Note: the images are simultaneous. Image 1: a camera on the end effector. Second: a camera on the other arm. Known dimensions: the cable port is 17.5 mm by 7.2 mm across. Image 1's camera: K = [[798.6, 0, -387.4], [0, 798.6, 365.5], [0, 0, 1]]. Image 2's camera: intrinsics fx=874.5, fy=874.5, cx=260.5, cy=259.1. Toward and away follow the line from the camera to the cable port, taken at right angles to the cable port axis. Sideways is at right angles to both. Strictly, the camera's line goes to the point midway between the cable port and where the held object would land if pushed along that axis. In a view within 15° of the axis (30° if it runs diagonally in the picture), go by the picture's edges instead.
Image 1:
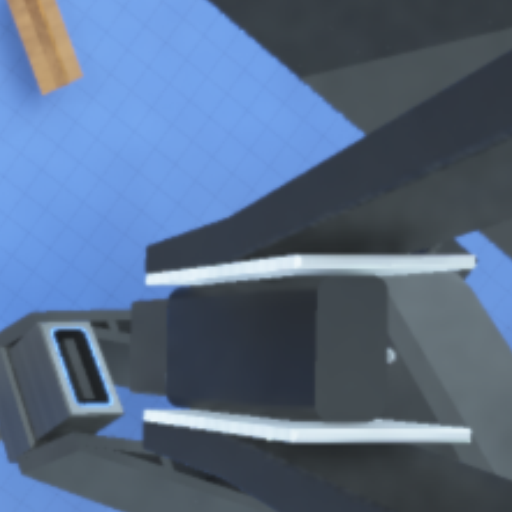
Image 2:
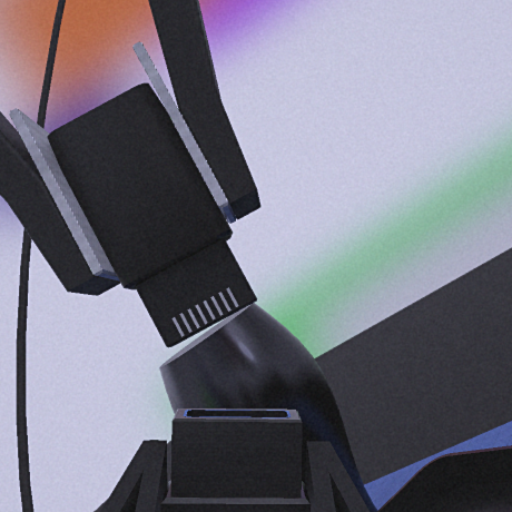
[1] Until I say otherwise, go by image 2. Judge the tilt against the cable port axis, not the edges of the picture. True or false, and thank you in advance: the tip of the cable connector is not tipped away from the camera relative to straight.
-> True
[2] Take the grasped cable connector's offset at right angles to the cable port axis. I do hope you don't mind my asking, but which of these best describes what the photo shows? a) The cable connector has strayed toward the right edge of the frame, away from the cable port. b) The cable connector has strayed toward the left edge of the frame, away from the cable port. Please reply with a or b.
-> b
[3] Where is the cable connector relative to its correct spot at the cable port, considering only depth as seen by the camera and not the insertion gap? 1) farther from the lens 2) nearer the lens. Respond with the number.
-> 2
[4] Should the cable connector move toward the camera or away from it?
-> away
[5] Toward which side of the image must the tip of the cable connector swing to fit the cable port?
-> Left
